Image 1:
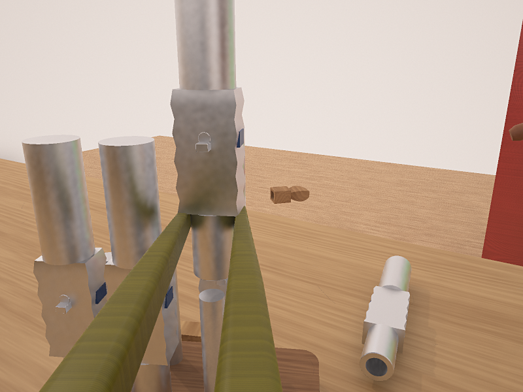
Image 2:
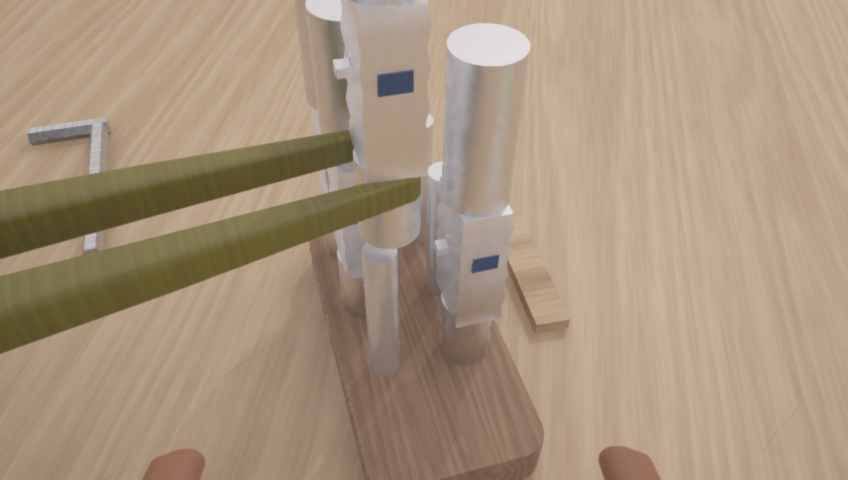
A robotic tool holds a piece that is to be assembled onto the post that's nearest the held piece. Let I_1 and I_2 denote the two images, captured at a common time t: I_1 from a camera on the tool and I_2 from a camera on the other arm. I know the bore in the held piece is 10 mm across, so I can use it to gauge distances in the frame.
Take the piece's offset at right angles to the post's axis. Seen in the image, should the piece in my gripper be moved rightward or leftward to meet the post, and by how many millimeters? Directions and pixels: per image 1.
Leftward, 1.7 mm

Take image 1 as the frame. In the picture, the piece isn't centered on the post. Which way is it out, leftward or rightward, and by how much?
Rightward, 1.7 mm

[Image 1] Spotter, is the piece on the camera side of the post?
No
